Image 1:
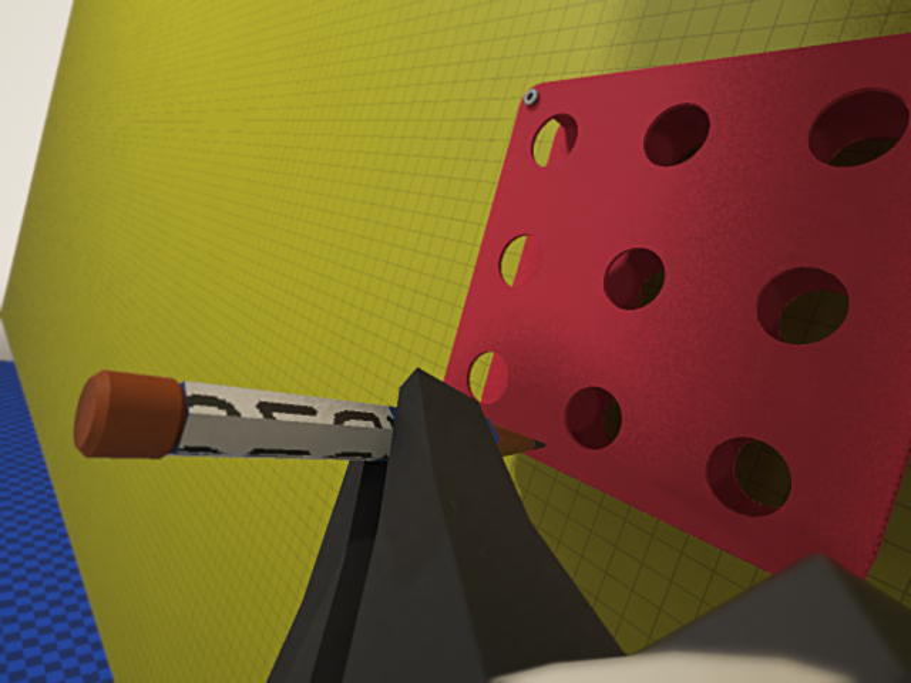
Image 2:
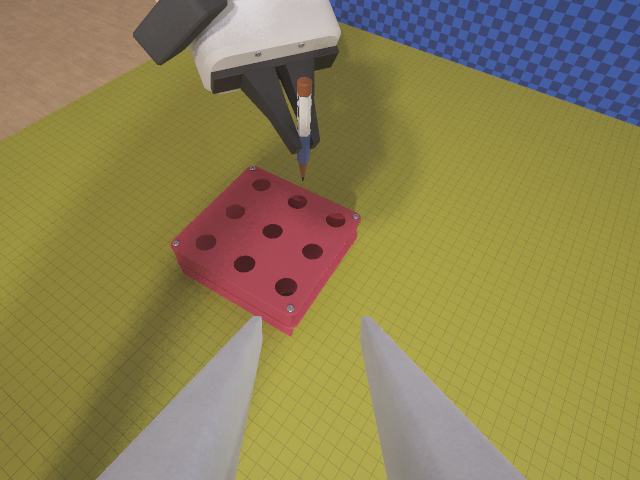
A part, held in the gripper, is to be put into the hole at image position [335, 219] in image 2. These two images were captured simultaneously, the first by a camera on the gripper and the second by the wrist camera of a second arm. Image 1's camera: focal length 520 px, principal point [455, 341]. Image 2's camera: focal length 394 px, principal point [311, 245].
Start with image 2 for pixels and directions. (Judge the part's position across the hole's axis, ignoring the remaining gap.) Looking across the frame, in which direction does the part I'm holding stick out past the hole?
To the left.
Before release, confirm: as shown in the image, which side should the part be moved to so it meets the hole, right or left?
Right
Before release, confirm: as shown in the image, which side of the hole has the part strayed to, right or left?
Left
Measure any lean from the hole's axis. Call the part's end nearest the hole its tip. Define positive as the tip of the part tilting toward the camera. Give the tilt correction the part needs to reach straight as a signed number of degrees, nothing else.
2.3
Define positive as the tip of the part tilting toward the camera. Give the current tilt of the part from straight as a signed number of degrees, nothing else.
-2.3
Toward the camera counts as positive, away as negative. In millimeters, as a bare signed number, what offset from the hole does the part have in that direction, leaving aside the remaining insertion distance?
-25
